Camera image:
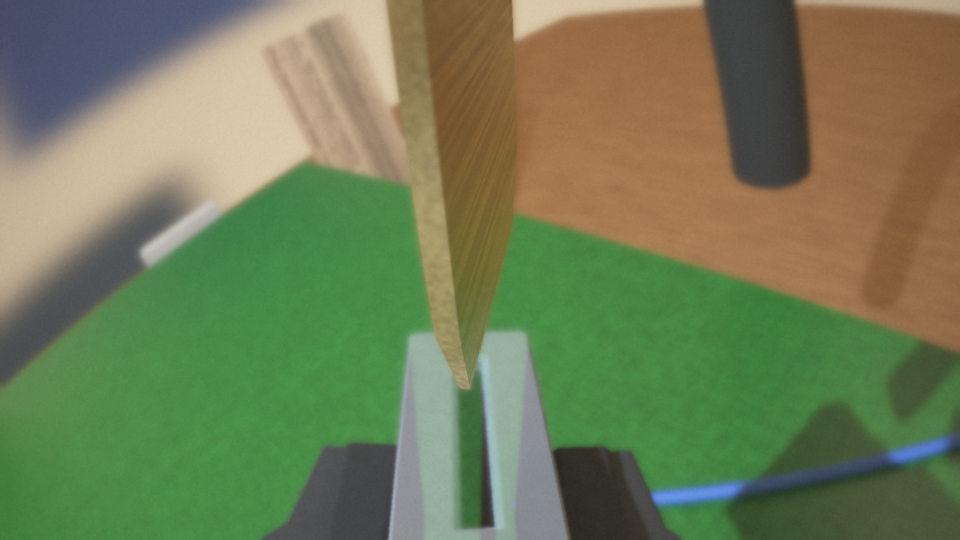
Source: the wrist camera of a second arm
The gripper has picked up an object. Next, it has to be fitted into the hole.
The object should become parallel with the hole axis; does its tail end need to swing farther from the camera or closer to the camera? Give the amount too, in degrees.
farther, 12°
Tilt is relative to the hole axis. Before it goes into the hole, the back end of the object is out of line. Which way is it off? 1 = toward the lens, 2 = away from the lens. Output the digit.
1
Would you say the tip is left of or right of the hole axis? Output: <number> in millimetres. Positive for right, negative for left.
1.6
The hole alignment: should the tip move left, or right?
left
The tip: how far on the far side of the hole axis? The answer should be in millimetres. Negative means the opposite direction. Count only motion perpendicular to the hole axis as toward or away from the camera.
-5.5
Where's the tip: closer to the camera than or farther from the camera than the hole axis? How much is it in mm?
closer, 5.5 mm
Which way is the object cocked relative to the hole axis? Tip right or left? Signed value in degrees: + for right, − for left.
4
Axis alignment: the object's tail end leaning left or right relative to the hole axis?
left
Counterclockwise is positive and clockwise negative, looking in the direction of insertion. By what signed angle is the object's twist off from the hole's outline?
-14°
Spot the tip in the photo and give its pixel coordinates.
[490, 293]
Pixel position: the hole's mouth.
[473, 427]
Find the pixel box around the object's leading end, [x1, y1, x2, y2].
[460, 224, 512, 388]
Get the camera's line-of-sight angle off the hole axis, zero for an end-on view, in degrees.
47°
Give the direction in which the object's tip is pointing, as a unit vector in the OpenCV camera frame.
[0.06, 0.77, 0.64]
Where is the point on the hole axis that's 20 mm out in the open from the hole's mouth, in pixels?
[474, 278]
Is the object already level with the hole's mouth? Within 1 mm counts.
no
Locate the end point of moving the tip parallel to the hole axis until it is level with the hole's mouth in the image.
[487, 460]
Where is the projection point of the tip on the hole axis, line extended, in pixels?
[474, 266]
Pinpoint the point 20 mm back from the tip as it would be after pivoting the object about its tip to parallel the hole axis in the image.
[495, 63]
